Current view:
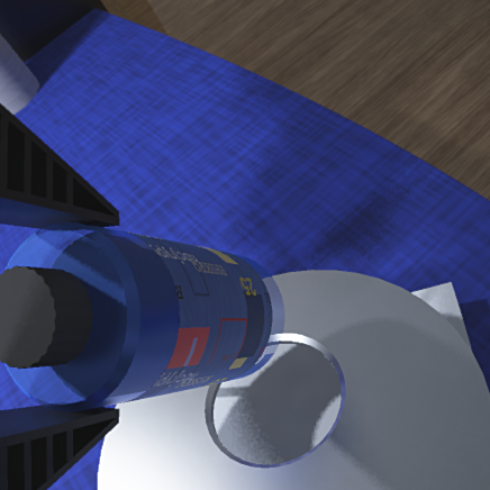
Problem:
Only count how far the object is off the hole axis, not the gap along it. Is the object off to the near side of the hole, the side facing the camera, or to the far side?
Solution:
far
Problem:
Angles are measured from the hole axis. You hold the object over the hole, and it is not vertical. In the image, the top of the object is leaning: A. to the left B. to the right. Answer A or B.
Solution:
A
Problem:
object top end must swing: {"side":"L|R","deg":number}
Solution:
{"side":"R","deg":21}
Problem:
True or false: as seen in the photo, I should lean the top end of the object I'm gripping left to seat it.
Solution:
False
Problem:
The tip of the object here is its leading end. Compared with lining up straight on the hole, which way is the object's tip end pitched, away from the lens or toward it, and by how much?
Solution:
Away from the lens, 25°
